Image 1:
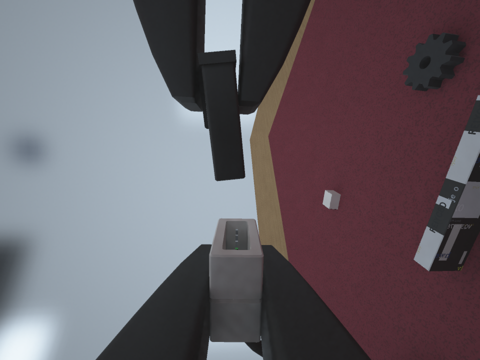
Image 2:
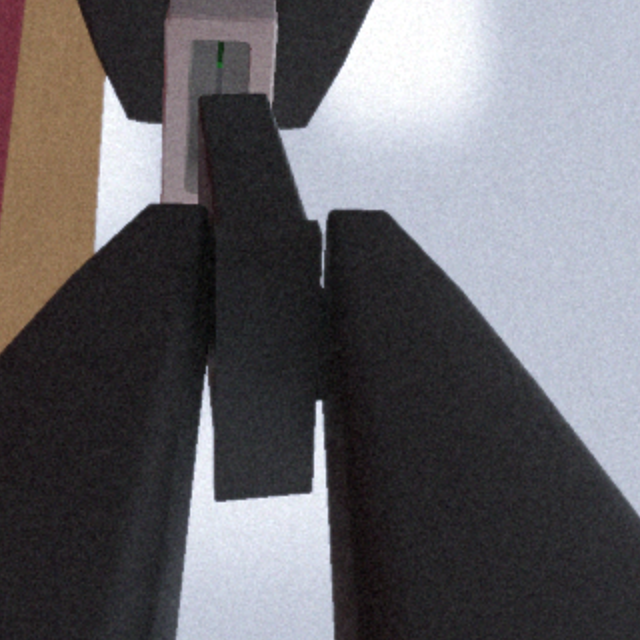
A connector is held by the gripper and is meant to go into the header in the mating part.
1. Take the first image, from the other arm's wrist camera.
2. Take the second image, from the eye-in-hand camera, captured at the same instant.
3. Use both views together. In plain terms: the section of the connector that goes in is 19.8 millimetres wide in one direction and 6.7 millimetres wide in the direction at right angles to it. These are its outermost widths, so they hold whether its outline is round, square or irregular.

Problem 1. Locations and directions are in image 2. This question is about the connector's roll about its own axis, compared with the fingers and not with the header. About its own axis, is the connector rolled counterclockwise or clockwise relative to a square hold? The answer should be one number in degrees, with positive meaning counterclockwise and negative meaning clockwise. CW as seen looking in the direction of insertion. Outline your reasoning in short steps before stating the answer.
Across its leading end, its midline runs from (197,188) to (266,185)
Square in the fingers, that would run from (197,188) to (266,185)
So it's rolled about 0°
Final answer: 0

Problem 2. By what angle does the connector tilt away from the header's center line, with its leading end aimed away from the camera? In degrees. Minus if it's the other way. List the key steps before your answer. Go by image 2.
Leading end at (231,186)
20 mm back along its center line: (257,324)
If it were straight, that would be at (227,337)
The difference has a component of 12.8 px closer to the camera
At about 10.88 px/mm, that's 12.8 / 10.88 = 1.2 mm
Its rear end leans asin(1.2 / 20) = 3° that way, so its leading end points farther from the camera
Final answer: +3

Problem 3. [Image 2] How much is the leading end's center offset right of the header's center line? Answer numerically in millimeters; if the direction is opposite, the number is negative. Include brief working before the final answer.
Leading end at (231,186), header at (216,119)
Gap along the axis ≈ 18.1 mm
Pushed straight in, it lands at (234,98)
Its miss has a component of 16.7 px right
Scale that way ≈ 8.59 px/mm
Offset = 16.7 / 8.59 = 1.9 mm
Final answer: +1.9

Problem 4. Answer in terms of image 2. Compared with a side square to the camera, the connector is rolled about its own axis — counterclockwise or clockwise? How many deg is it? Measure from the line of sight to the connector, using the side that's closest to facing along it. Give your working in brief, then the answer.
Across its leading end, its midline runs from (197,188) to (266,185)
Square to the camera, that would run from (197,194) to (265,179)
So it's rolled about 10° clockwise
Final answer: Clockwise, 10 deg

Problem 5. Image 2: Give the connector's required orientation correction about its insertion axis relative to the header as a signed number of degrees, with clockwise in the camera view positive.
2°

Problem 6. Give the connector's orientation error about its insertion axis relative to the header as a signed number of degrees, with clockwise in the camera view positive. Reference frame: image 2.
-2°

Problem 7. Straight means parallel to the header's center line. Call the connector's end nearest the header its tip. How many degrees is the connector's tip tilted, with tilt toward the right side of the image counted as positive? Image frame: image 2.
-6°

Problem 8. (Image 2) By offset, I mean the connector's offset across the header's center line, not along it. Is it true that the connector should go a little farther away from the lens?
Yes

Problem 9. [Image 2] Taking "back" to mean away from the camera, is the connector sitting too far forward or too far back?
too far forward
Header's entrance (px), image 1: (236,233)
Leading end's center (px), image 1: (230,171)
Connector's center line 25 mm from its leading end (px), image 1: (219,68)
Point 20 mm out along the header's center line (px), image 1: (237,163)
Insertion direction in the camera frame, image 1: [-0.02, 0.99, 0.16]
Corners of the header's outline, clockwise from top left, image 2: (189,39), (251,42), (242,195), (183,193)
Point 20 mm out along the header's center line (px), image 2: (209,223)
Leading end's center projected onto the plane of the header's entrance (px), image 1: (229,237)
